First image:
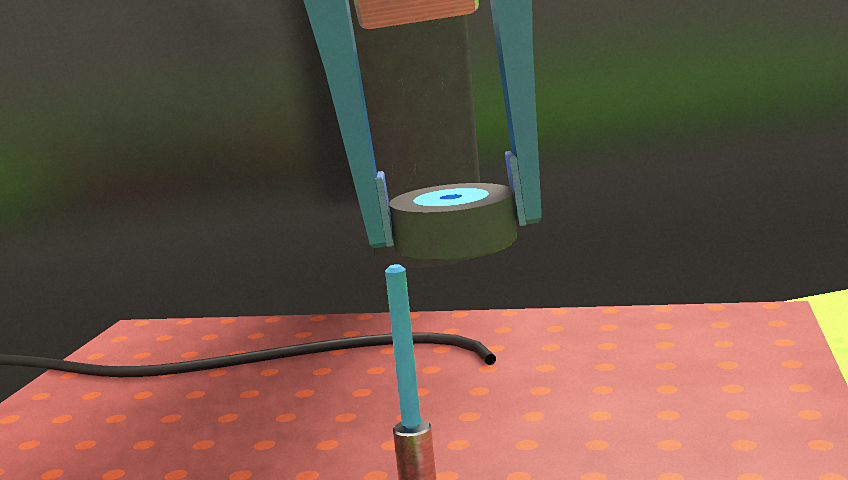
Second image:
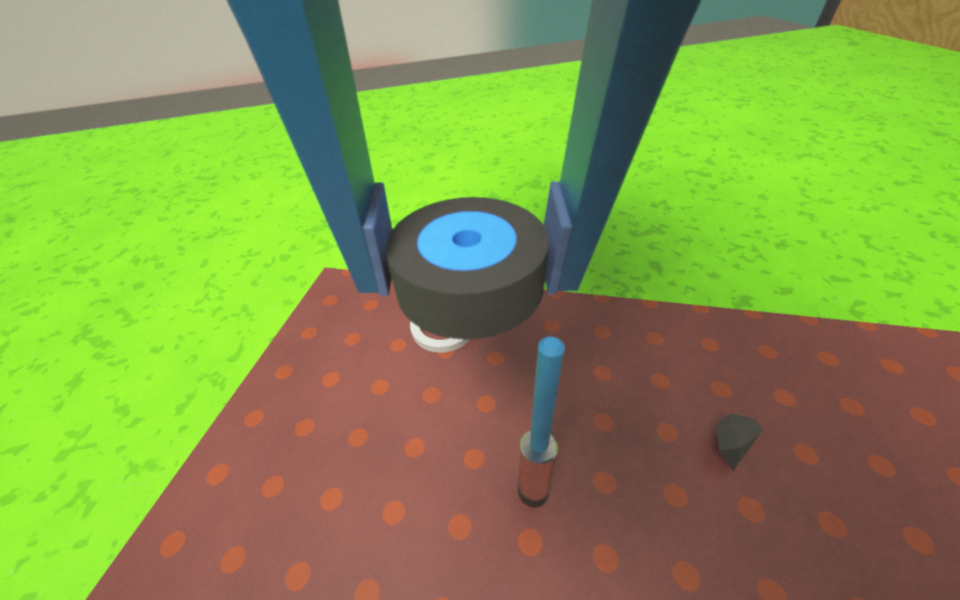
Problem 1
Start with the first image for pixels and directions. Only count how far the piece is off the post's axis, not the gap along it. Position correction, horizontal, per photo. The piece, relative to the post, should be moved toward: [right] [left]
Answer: Left
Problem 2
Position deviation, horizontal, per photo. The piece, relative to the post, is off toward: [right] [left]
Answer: Right
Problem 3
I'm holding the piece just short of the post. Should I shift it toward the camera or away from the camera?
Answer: I should shift it away from the camera.
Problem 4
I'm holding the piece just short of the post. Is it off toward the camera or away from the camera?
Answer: It's off toward the camera.
